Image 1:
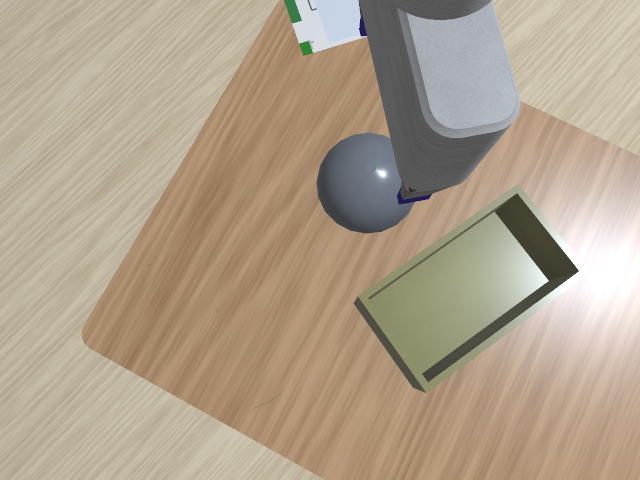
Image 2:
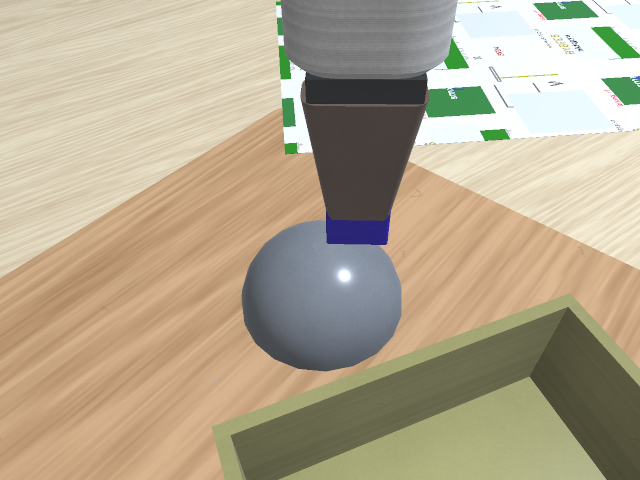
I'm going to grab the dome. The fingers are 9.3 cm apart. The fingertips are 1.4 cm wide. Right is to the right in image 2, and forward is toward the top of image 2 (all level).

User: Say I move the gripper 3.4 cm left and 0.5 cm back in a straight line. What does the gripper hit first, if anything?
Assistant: Nothing
